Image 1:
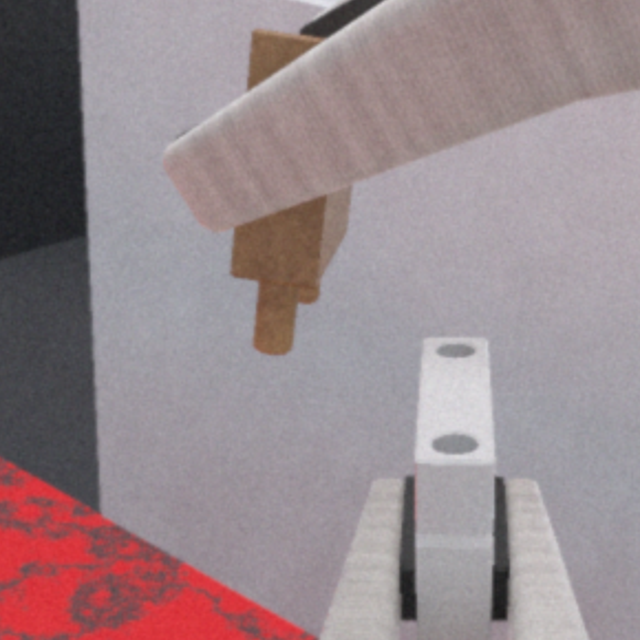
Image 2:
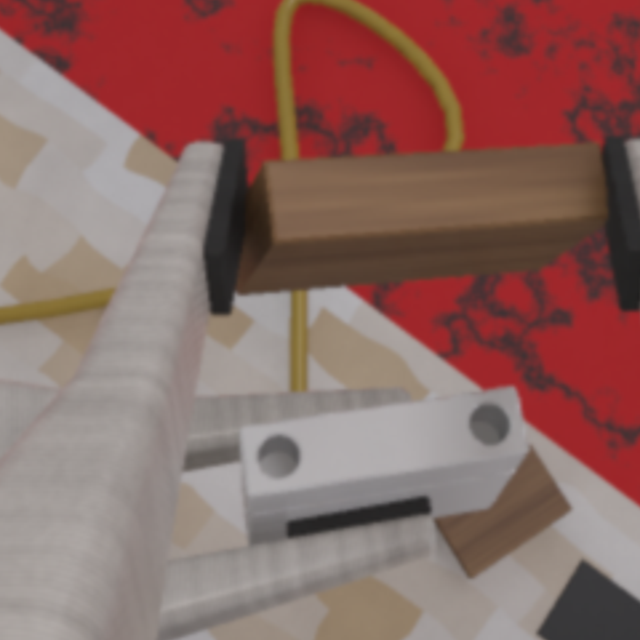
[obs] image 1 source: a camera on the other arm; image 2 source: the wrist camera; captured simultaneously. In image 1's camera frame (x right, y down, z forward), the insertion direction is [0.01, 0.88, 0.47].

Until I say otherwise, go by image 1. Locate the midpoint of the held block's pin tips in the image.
[288, 323]
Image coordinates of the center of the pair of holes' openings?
[455, 391]
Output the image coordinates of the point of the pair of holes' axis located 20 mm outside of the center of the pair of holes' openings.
[455, 244]
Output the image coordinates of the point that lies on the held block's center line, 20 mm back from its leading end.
[305, 165]
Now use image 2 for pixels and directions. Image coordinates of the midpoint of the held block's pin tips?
[370, 265]
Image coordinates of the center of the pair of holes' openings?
[385, 439]
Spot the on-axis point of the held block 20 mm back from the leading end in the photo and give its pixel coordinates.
[410, 225]
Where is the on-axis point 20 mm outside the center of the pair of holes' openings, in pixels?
[400, 395]
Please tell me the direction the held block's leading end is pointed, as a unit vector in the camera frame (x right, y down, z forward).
[-0.29, 0.36, 0.89]
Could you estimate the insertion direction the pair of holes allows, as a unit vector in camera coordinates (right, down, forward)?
[-0.12, 0.49, 0.87]
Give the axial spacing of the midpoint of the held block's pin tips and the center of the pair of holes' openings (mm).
9.2 mm
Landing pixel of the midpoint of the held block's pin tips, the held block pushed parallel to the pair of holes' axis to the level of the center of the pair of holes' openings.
[365, 289]
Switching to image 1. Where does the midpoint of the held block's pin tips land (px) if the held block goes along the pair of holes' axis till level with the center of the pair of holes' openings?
[293, 389]
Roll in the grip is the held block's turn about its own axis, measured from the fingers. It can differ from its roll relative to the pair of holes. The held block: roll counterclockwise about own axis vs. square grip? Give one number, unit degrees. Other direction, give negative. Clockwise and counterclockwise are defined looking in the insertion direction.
8
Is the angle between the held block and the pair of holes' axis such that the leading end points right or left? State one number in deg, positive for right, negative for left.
-9
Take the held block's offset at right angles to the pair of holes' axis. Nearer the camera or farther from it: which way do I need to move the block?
Nearer the camera.
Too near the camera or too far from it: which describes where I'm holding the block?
Too far from it.
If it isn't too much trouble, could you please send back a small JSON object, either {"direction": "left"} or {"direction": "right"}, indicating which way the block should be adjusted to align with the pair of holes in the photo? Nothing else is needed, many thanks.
{"direction": "right"}
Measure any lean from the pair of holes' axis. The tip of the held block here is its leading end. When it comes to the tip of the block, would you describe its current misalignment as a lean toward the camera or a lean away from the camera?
Toward
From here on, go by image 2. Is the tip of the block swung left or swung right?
It's swung left.
